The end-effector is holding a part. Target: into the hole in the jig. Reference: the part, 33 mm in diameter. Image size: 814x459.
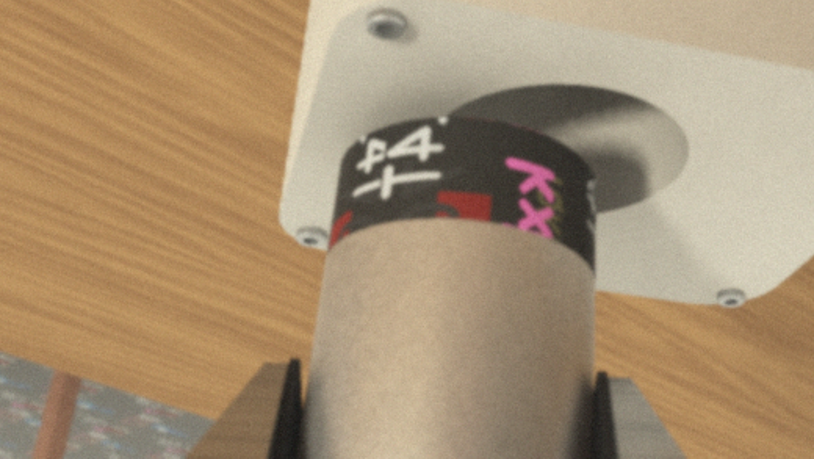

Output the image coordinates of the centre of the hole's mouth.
[557, 156]

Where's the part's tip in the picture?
[467, 180]

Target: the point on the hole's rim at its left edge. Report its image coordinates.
[427, 153]

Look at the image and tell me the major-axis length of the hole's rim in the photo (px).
261 px

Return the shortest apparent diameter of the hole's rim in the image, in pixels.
132 px

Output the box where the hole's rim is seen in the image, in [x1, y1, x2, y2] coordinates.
[427, 84, 688, 216]

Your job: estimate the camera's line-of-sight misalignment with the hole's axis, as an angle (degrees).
60°

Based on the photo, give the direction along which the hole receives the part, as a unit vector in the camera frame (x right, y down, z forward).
[0.03, -0.81, 0.58]

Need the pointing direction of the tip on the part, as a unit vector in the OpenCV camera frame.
[0.06, -0.82, 0.56]

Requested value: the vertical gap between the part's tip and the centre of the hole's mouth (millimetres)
4.3 mm

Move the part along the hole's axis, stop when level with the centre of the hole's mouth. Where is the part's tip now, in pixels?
[469, 151]

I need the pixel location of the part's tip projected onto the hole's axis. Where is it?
[557, 185]

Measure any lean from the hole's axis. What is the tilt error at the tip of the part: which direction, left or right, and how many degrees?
Right, 2°

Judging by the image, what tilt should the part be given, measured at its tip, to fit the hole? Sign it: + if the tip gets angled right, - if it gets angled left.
-2°

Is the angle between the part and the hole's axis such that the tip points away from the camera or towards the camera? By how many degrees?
towards, 1°

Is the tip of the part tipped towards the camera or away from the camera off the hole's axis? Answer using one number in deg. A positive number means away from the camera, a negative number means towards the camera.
-1

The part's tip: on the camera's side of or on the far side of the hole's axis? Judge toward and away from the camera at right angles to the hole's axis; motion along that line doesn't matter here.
camera's side
